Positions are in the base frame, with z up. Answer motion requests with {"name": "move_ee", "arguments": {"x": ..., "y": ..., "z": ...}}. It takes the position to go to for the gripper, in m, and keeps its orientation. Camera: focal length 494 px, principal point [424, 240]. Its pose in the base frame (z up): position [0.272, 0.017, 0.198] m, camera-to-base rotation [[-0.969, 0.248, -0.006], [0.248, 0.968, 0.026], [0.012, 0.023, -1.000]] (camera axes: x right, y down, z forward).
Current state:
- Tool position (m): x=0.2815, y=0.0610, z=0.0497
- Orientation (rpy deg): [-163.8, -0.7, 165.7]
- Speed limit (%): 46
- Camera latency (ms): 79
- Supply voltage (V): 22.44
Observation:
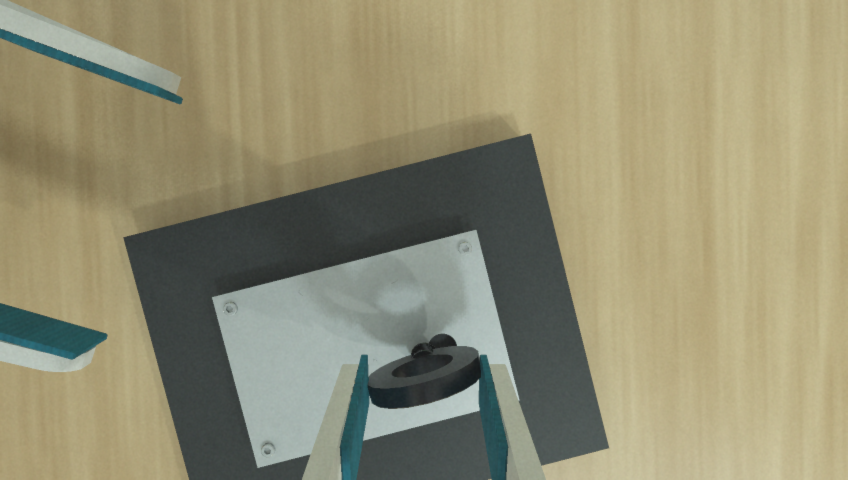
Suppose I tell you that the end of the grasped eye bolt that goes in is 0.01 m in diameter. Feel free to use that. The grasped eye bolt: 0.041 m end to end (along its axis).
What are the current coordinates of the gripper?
x=0.2815, y=0.0610, z=0.0497

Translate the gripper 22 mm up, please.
{"name": "move_ee", "arguments": {"x": 0.2815, "y": 0.0610, "z": 0.0717}}

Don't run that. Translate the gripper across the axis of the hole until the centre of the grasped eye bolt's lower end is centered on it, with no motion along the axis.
{"name": "move_ee", "arguments": {"x": 0.2748, "y": 0.0607, "z": 0.0497}}
